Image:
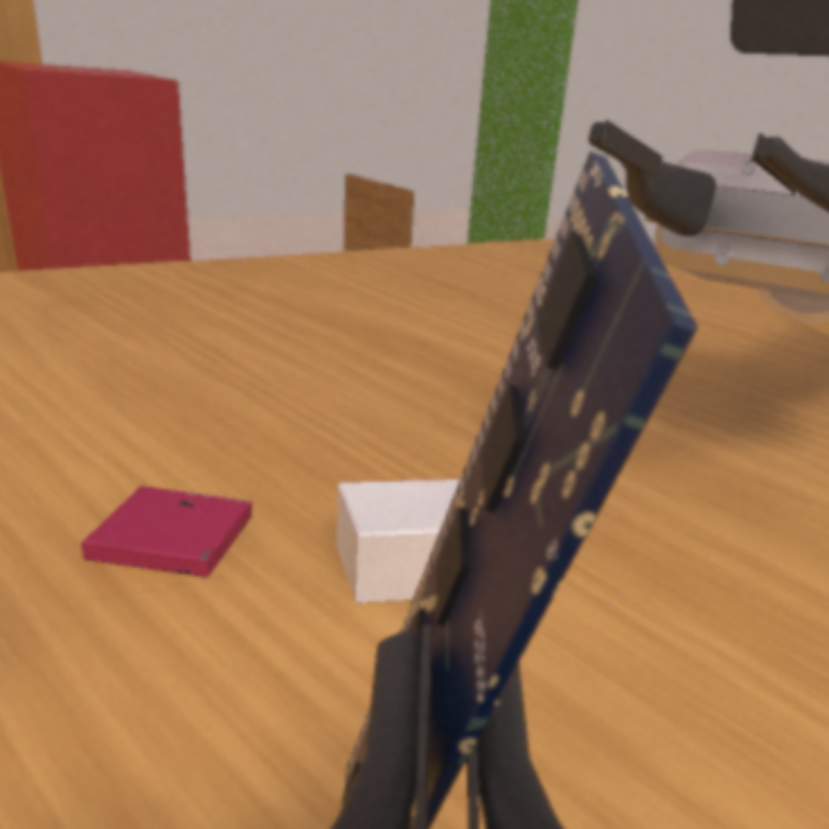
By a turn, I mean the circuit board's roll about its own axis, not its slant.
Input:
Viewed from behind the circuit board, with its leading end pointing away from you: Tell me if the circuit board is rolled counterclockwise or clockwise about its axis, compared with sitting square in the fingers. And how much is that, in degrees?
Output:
19° clockwise
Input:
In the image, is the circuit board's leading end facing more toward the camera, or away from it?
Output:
Away
